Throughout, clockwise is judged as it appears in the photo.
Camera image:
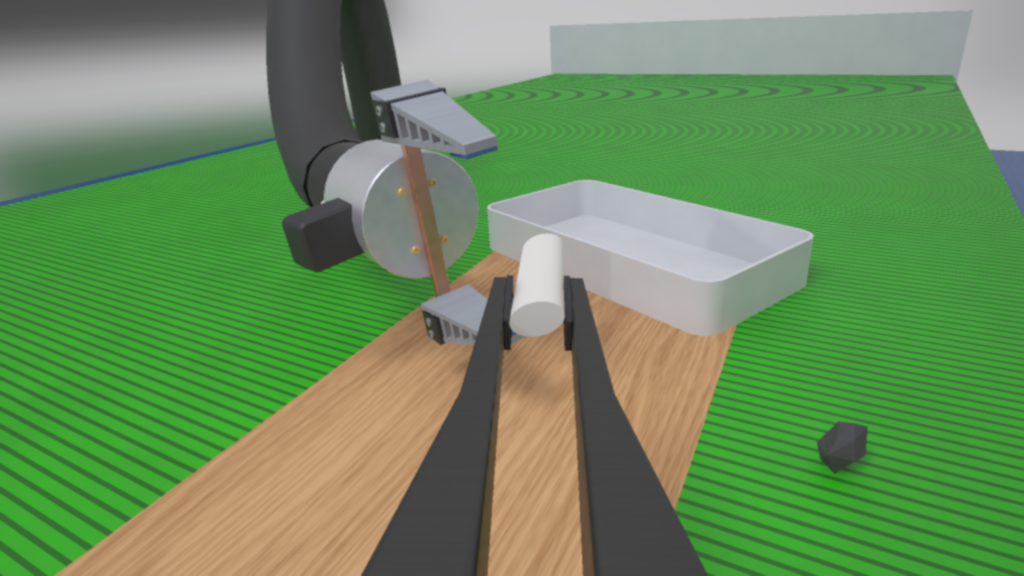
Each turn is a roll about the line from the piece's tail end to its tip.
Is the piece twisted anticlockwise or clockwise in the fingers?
Anticlockwise
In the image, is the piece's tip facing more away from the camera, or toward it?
Away
